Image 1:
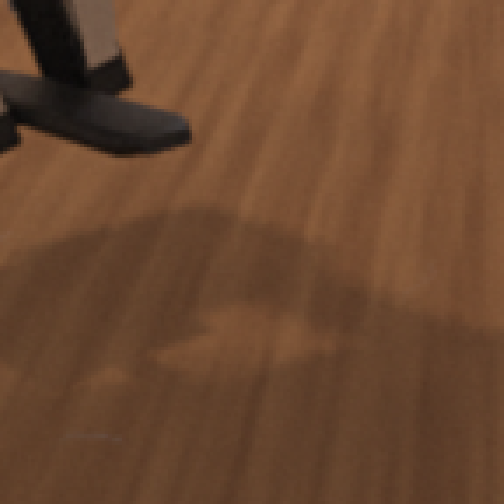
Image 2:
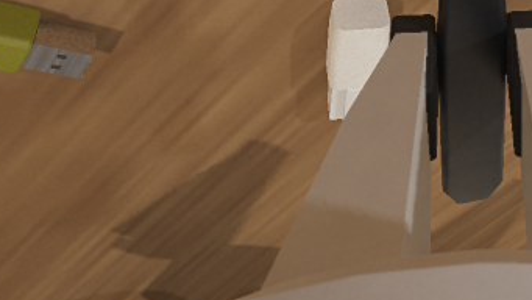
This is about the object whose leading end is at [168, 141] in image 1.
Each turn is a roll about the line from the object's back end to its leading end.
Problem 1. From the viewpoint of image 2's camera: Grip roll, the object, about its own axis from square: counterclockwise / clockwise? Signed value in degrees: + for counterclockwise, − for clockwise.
12
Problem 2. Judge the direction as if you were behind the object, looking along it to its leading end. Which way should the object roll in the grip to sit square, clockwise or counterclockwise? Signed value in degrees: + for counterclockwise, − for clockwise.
-12
